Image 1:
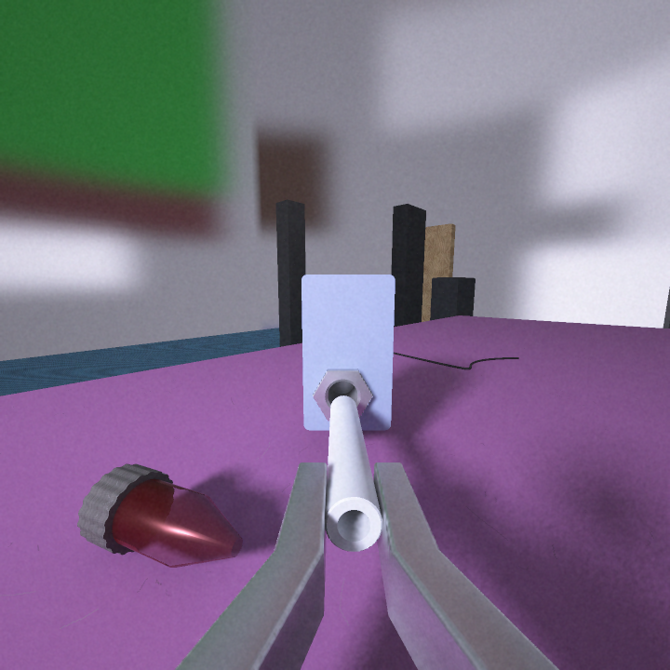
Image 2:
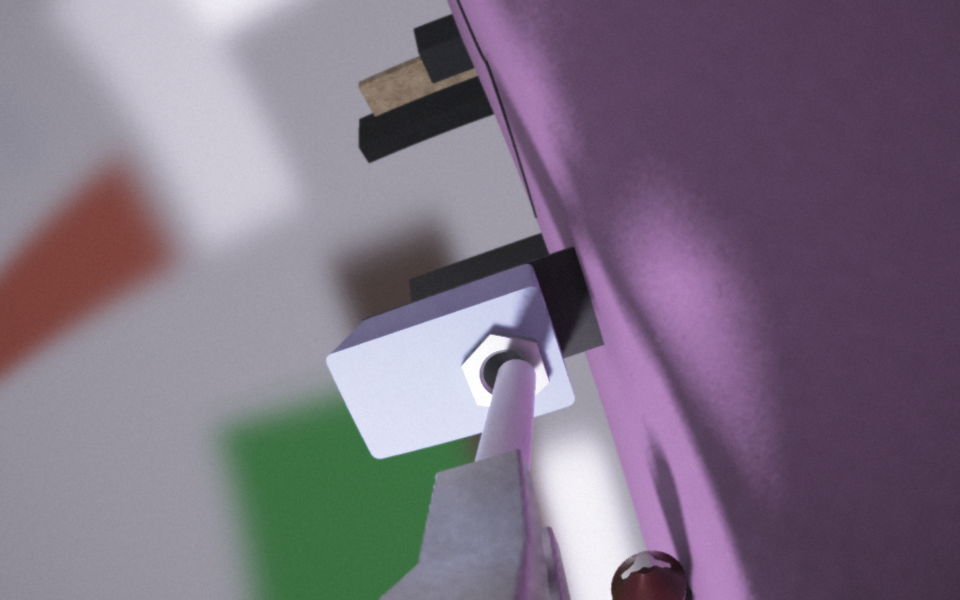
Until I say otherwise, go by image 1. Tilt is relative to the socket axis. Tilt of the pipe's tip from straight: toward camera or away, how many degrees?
Away, 5°
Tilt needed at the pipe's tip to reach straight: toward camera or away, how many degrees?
Toward, 5°
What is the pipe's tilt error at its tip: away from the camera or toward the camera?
The tip is off by 5° away from the camera.
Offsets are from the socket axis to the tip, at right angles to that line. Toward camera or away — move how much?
4.3 mm toward the camera.
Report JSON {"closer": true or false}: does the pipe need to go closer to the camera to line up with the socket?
{"closer": true}
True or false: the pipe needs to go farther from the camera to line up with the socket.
False
